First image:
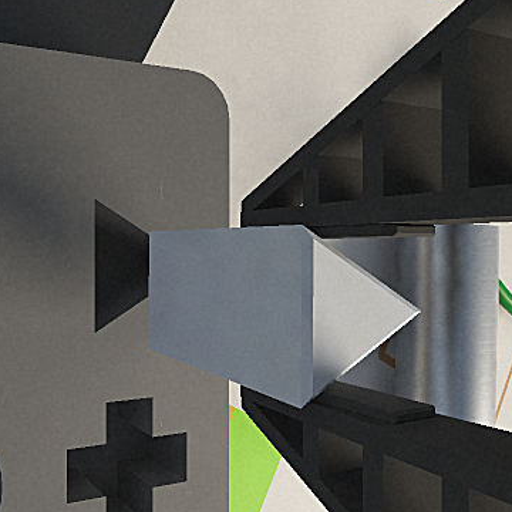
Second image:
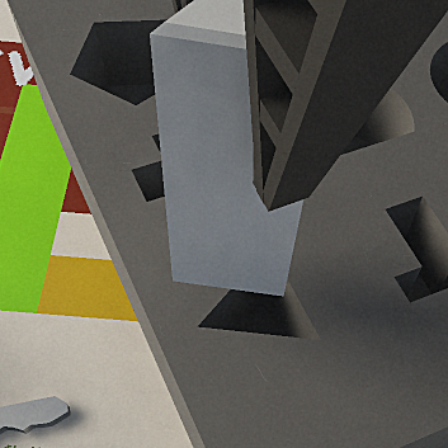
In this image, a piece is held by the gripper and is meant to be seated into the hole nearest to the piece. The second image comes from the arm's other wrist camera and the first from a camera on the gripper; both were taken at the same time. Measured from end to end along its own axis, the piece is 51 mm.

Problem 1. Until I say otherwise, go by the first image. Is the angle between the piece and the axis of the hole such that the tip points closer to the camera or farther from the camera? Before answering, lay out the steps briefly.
If it were straight, the piece would be seen about 30° from end-on
It's seen about 27° from end-on
Its back end leans 30 - 27 = 3° closer to the camera, so its tip points farther from the camera
Answer: Farther
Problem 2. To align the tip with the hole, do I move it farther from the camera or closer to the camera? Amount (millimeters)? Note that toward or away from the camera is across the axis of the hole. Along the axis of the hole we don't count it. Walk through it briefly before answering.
The first image: tip at (177, 288), hole at (129, 265)
The second image: tip at (231, 266), hole at (262, 303)
Let g be the gap along the axis, d the offset away from the first image's camera, and s the offset downward in the first image
s ≈ 4.0 mm
In the first image it looks 10.2 mm out along the axis: 0.43 g + 0.9 d - 0.03 s = 10.2
In the second image it looks 7.3 mm out along the axis: 0.57 g - 0.31 d + 0.76 s = 7.3
Solving: g = 10.9 mm, d = 6.3 mm
Answer: Closer, 6.3 mm
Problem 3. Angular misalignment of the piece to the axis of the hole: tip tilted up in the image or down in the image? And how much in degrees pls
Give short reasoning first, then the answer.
Tip at (177, 288)
50 mm back along its center line: (342, 314)
If it were straight, that would be at (359, 311)
The difference has a component of 4.7 px down in the image
At about 7.41 px/mm, that's 4.7 / 7.41 = 0.6 mm
Its back end leans asin(0.6 / 50) = 1° that way, so its tip points up in the image
Answer: Up, 1 degree
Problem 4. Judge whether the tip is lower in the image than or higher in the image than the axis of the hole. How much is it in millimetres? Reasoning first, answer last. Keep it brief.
Tip at (177, 288), hole at (129, 265)
Gap along the axis ≈ 10.9 mm
Pushed straight in, it lands at (153, 285)
Its miss has a component of 18.1 px down in the image
Scale that way ≈ 4.46 px/mm
Offset = 18.1 / 4.46 = 4.1 mm
Answer: Lower, 4.1 mm
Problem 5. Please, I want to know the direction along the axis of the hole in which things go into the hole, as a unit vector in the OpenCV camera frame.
[-0.43, 0.00, 0.91]
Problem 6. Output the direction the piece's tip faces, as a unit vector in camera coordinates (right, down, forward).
[-0.37, -0.01, 0.93]
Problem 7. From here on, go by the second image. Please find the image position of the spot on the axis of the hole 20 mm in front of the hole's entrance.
(266, 245)
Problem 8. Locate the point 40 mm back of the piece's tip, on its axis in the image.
(242, 88)
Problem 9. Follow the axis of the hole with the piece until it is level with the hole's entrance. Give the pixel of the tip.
(232, 295)
